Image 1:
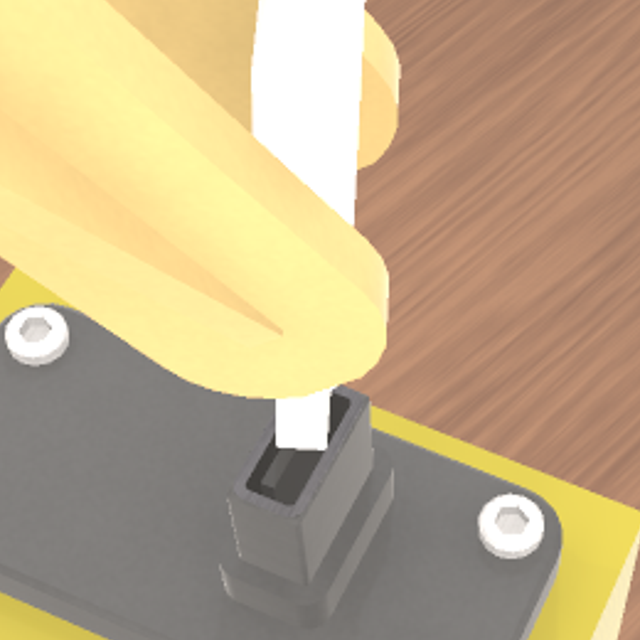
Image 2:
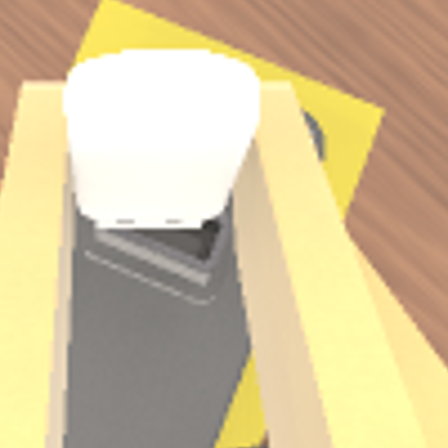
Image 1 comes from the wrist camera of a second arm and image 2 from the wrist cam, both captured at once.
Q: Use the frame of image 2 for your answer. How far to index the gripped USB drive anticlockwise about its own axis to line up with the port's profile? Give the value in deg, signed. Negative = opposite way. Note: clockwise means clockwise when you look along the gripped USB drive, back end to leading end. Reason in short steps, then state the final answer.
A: Across its leading end, its midline runs from (95, 209) to (200, 209)
Matched to the port, that would run from (99, 189) to (196, 230)
So it's rolled about 23° anticlockwise
Answer: -23

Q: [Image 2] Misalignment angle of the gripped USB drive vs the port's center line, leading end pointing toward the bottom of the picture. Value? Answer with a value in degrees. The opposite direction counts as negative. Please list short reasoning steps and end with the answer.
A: Leading end at (148, 209)
50 mm back along its center line: (164, 91)
If it were straight, that would be at (168, 131)
The difference has a component of 40.2 px toward the top of the picture
At about 12.22 px/mm, that's 40.2 / 12.22 = 3.3 mm
Its back end leans asin(3.3 / 50) = 4° that way, so its leading end points toward the bottom of the picture
Answer: +4

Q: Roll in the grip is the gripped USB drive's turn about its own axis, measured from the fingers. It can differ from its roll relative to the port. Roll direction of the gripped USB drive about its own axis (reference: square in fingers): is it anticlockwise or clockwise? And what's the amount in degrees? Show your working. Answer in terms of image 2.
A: Across its leading end, its midline runs from (95, 209) to (200, 209)
Square in the fingers, that would run from (95, 209) to (200, 209)
So it's rolled about 0°
Answer: 0°

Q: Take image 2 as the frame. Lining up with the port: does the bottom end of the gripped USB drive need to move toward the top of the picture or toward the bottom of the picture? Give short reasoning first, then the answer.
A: Leading end at (148, 209), port at (165, 221)
Gap along the axis ≈ 5.3 mm
Pushed straight in, it lands at (146, 215)
Its miss has a component of 6.6 px toward the top of the picture
Scale that way ≈ 8.53 px/mm
Offset = 6.6 / 8.53 = 0.8 mm
Answer: down

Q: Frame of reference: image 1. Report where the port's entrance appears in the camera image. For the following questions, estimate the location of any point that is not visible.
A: (299, 443)

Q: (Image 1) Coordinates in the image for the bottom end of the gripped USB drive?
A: (305, 392)

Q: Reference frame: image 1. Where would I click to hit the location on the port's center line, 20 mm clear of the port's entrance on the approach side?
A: (283, 321)

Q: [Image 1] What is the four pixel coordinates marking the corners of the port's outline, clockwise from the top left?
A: (305, 381), (353, 400), (292, 508), (242, 487)

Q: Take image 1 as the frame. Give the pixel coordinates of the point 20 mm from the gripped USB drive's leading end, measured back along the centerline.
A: (307, 260)

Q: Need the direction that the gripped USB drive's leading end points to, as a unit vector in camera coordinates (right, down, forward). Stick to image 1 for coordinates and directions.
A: [-0.08, 0.52, 0.85]

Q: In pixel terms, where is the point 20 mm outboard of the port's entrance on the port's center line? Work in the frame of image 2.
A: (174, 199)

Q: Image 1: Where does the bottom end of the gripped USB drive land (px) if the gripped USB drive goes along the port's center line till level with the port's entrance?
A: (309, 423)
